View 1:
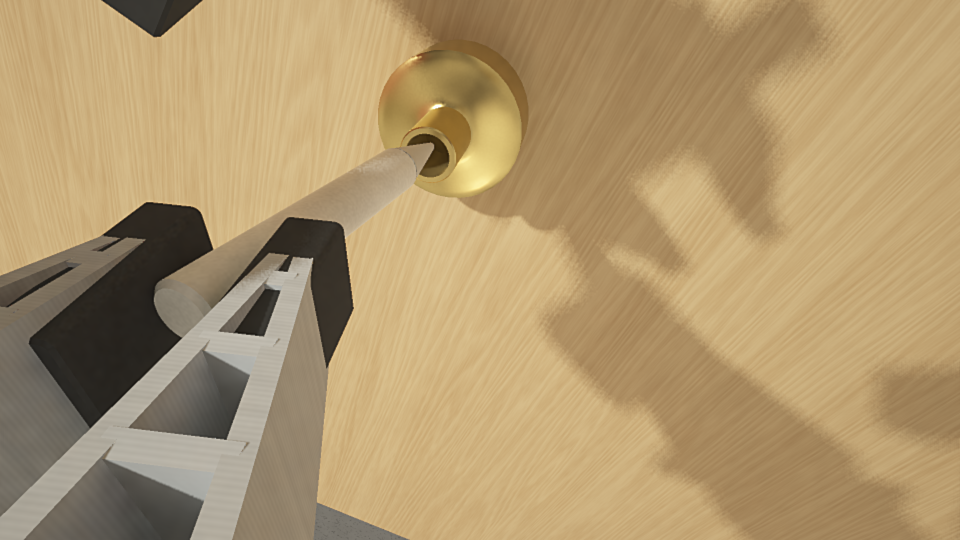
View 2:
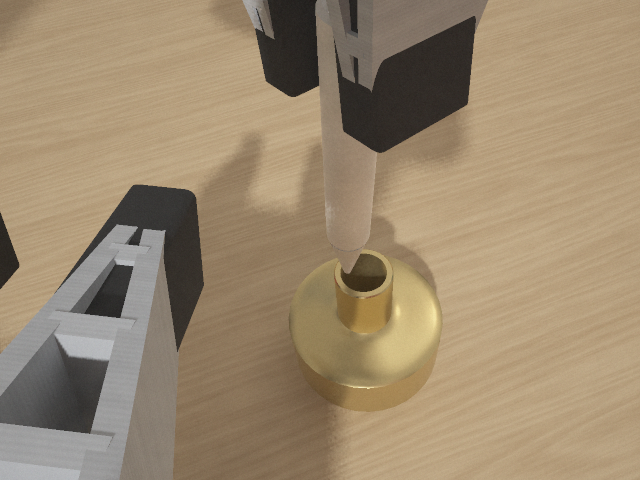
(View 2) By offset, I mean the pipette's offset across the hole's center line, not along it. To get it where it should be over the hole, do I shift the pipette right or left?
right
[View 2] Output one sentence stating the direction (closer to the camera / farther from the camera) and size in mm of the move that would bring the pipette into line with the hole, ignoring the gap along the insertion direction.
Move it 1 mm farther from the camera.
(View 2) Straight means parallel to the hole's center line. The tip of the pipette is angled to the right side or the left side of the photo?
It is angled to the left side.
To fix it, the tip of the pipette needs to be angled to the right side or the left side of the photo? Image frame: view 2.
It needs to be angled to the right side.
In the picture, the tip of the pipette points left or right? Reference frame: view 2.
left
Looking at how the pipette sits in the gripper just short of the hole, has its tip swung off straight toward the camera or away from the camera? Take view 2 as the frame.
Its tip has swung 8° away from the camera.
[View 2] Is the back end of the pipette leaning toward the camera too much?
Yes
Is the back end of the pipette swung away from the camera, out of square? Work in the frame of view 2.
No
